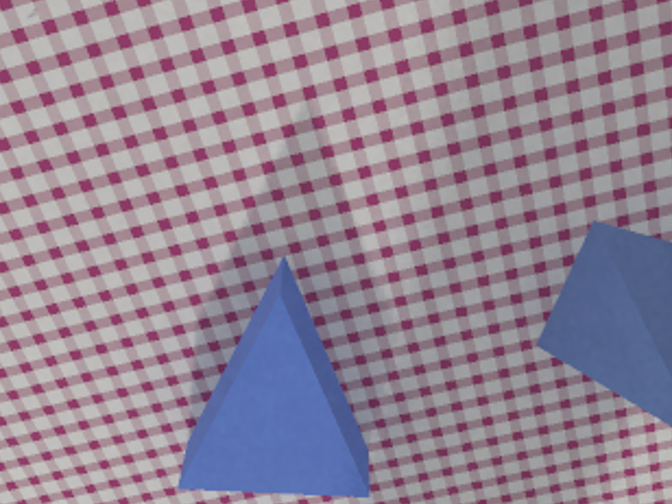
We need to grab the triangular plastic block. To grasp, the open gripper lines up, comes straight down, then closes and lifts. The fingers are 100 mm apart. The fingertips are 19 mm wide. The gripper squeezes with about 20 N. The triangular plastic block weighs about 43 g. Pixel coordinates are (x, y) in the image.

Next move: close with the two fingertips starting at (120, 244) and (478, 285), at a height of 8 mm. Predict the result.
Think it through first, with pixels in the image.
Way in: clear.
The fingers overlap it by 16 mm from their tips.
Width at the pads: 4 mm
Once gripped, the pads press on it about 25° from head-on.
Weight: about 43 g
Center of mass: (278, 409), 41 mm horizontally from the middle of where it's gripped
The pads can hold that.
Answer: It's held firmly, and lifts cleanly.
